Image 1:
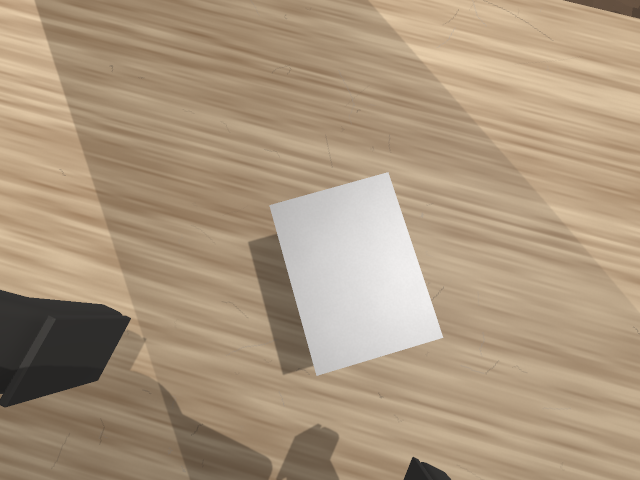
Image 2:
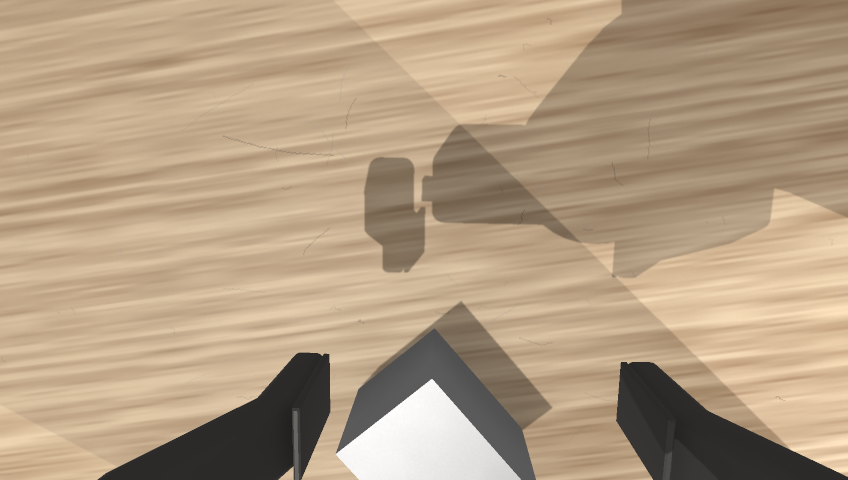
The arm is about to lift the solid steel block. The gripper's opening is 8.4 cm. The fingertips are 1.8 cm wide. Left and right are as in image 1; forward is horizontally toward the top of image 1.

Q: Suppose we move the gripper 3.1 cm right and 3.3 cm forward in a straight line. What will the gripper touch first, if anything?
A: Nothing
